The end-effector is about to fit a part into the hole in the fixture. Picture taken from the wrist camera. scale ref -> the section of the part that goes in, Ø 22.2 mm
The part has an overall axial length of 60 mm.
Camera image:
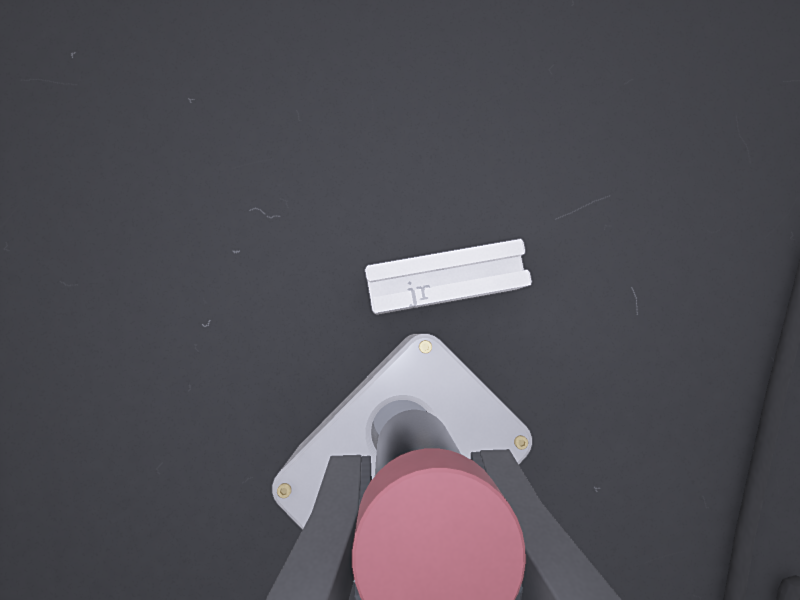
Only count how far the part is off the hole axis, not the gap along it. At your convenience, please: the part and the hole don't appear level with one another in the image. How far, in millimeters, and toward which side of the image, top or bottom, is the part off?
Toward the top, 1.3 mm
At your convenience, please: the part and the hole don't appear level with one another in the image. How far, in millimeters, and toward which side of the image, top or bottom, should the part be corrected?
Toward the bottom, 1.3 mm
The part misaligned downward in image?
No
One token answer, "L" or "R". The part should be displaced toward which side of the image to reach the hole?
L
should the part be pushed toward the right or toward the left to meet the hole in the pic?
toward the left
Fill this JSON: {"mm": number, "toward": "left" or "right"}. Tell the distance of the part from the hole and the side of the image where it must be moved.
{"mm": 2.3, "toward": "left"}
